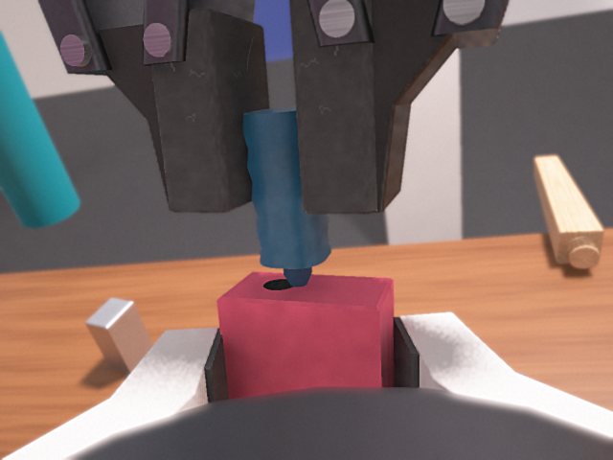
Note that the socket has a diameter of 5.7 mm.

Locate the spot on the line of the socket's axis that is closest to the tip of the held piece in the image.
(279, 283)
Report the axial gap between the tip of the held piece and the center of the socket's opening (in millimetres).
0.3 mm
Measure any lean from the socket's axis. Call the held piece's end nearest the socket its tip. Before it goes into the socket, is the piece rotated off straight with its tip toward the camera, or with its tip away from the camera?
It's rotated with its tip away from the camera.
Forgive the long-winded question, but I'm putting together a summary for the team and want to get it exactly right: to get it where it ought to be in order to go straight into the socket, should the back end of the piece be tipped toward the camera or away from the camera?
Away
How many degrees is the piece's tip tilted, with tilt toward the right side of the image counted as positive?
2°
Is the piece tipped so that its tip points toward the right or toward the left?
Its tip points toward the right.
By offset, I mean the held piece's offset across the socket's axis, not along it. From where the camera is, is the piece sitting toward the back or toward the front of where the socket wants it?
front
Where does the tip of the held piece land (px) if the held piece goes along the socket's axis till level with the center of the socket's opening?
(299, 285)
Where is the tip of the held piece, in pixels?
(299, 283)
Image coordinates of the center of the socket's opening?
(279, 284)
